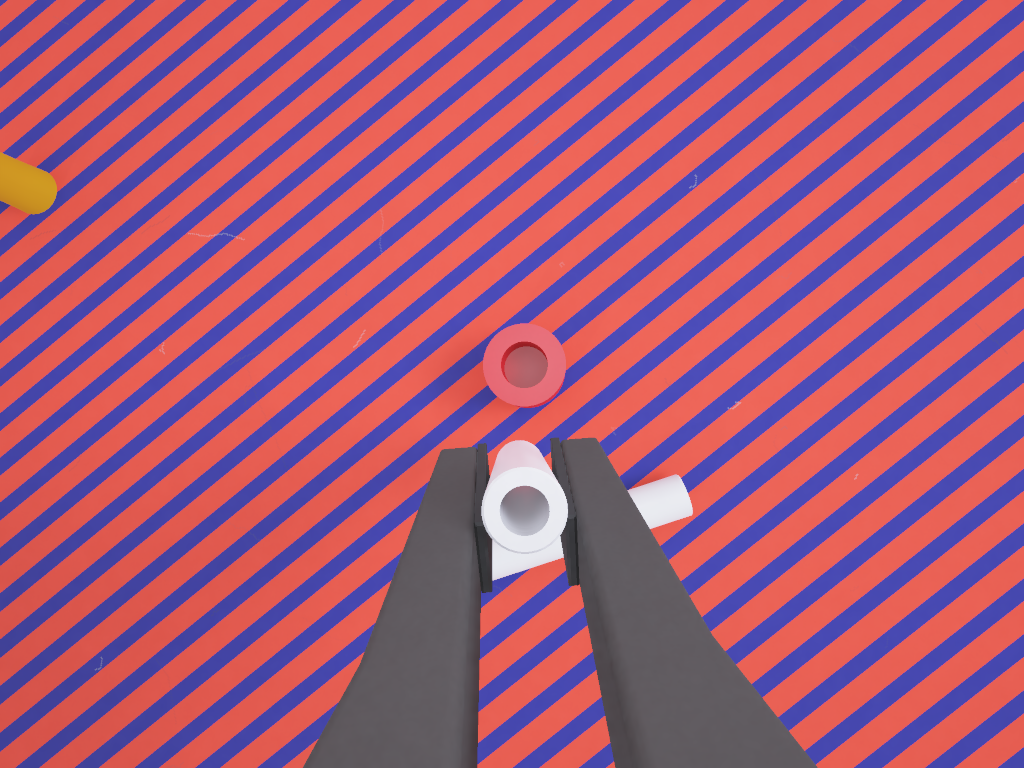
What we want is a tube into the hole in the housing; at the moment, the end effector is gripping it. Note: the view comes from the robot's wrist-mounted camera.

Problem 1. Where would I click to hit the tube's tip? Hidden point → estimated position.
(519, 464)

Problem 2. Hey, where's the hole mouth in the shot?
(524, 364)

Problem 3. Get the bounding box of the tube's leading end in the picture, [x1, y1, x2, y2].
[495, 440, 543, 488]

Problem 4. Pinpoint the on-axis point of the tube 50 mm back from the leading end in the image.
(522, 492)

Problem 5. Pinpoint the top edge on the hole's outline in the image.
(524, 341)

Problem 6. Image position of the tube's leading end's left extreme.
(495, 464)

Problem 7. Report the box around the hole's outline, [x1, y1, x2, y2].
[500, 341, 547, 388]

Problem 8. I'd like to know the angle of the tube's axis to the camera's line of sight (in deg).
5 degrees

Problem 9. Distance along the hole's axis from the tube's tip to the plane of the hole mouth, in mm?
Can't tell exactly when looking along the axis: probably 0 to 17 mm. A look from the side would help.

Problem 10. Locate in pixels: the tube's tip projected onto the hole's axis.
(522, 361)

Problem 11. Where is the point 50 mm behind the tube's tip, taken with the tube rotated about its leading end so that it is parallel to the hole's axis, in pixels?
(501, 485)

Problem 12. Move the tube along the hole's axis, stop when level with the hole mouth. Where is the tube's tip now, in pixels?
(521, 461)

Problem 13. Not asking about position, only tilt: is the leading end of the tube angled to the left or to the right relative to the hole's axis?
Left

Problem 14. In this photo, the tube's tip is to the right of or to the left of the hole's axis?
Left

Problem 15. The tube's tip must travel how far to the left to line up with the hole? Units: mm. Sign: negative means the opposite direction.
-0.7

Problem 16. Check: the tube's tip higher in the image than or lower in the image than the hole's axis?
Lower

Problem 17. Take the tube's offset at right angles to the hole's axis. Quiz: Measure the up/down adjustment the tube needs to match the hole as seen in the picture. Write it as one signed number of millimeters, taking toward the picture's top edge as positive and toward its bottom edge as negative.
+25.1 mm

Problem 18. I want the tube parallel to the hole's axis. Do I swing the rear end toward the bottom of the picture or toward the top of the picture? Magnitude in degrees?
Up, 1 degree

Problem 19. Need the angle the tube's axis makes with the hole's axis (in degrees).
4 degrees
